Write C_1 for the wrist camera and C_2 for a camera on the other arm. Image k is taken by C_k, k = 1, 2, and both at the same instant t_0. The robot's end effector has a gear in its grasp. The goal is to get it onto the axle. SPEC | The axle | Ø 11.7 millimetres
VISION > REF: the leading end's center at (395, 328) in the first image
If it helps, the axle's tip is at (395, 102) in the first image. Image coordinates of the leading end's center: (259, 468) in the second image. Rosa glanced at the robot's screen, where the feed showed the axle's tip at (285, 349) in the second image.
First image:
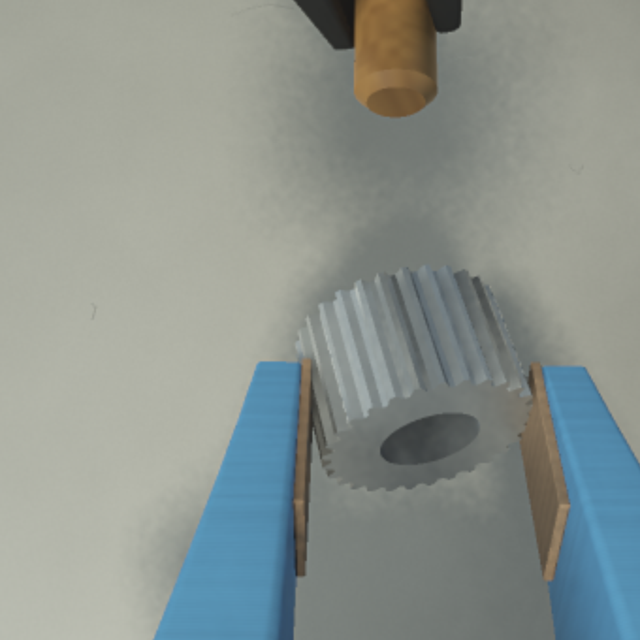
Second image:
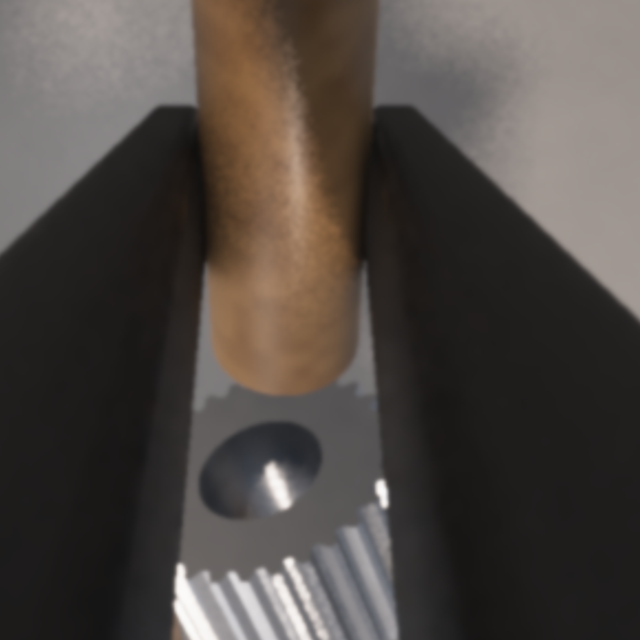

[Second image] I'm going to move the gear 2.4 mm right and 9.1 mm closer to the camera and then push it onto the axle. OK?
No. Swing the gear's back end 17° left and 11° farther from the camera, pivoting on its leading end. Then make that move, and push it straight on.
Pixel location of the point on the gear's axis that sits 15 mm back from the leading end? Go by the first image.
(426, 426)
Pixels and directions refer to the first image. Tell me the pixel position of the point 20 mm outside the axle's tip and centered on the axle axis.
(396, 235)
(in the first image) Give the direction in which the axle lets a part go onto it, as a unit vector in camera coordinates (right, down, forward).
[0.02, -0.92, 0.38]
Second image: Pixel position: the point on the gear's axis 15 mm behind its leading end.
(304, 565)
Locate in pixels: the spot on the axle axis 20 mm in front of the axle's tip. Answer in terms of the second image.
(285, 491)
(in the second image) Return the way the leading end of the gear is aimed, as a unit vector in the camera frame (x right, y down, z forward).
[-0.30, -0.79, -0.53]
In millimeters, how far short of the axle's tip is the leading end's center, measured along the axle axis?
29.8 mm
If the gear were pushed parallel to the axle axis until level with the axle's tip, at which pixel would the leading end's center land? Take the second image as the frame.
(255, 266)
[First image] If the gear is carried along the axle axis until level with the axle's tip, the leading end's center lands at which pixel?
(394, 135)
